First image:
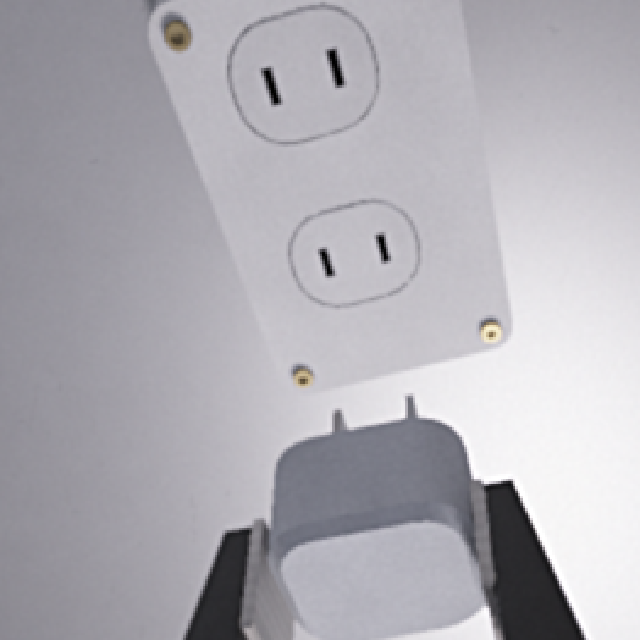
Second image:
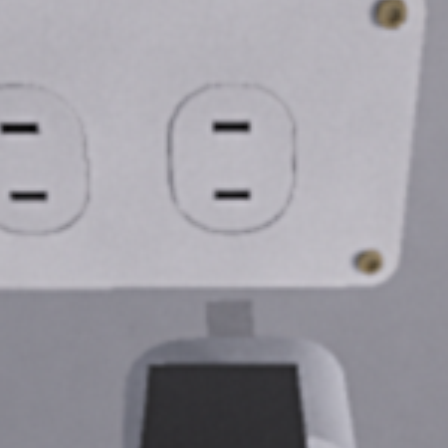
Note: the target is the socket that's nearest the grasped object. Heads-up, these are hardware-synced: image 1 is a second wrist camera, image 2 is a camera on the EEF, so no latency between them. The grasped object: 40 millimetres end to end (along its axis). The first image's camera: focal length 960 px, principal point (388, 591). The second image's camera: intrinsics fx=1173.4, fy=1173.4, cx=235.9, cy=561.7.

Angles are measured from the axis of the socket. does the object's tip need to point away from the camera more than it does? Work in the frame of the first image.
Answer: yes
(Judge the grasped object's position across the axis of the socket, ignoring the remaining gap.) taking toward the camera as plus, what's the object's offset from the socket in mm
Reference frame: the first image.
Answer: +1 mm
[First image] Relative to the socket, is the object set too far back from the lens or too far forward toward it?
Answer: Too far forward toward the lens, 1 mm.
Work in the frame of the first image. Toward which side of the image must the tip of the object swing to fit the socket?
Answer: Left
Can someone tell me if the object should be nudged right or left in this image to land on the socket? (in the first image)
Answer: It should be nudged left.
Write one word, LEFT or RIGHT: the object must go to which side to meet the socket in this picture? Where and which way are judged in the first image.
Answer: LEFT
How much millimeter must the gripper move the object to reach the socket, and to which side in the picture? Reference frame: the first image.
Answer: 2 mm to the left
